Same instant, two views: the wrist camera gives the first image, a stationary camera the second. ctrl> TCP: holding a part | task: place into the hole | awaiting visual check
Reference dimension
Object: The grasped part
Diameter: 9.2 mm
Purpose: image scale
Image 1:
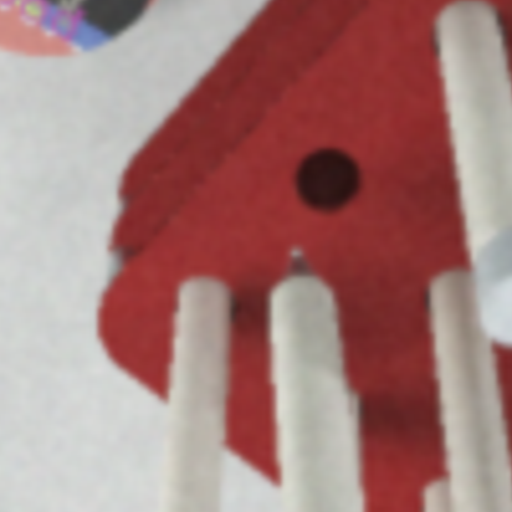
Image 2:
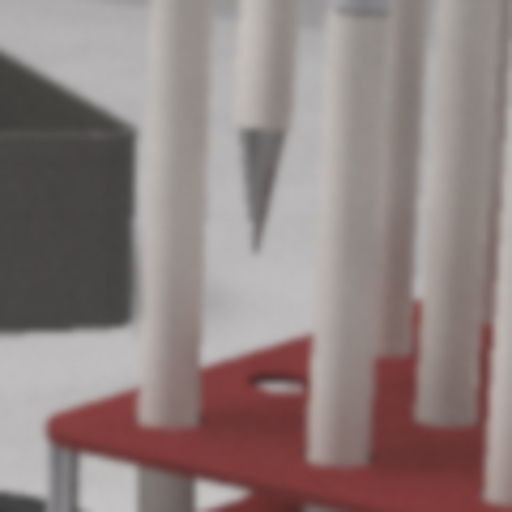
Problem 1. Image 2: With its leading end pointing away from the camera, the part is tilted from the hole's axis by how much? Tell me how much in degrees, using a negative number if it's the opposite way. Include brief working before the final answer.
If it were straight, the part would be seen about 77° from end-on
It's seen about 84° from end-on
Its rear end leans 84 - 77 = 7° farther from the camera, so its leading end points closer to the camera
Final answer: -7
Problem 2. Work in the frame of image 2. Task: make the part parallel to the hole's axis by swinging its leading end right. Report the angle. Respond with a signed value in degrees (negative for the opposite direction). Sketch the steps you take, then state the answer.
Leading end at (254, 254)
30 mm back along its center line: (267, 61)
If it were straight, that would be at (262, 64)
The difference has a component of 4.6 px right
At about 6.47 px/mm, that's 4.6 / 6.47 = 0.7 mm
Its rear end leans asin(0.7 / 30) = 1° that way, so its leading end points left
Final answer: 1
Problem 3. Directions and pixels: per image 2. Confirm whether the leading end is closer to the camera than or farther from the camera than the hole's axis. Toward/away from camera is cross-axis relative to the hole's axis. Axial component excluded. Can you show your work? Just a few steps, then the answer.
Image 2: leading end at (254, 254), hole at (280, 381)
Image 1: leading end at (296, 250), hole at (328, 181)
Let g be the gap along the axis, d the offset away from image 2's camera, and s the offset to the right in image 2
s ≈ -4.9 mm
In image 2 it looks 19.7 mm out along the axis: 0.97 g + 0.25 d = 19.7
In image 1 it looks 9.7 mm out along the axis: 0.44 g - 0.88 d + 0.19 s = 9.7
Solving: g = 20.7 mm, d = -1.7 mm
Final answer: Closer
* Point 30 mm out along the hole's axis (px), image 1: (330, 277)
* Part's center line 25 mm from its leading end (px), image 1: (303, 321)
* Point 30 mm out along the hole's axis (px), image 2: (288, 196)
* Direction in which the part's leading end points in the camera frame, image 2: [-0.09, 0.97, 0.23]
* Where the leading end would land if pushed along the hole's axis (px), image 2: (250, 382)
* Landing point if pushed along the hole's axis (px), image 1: (296, 186)
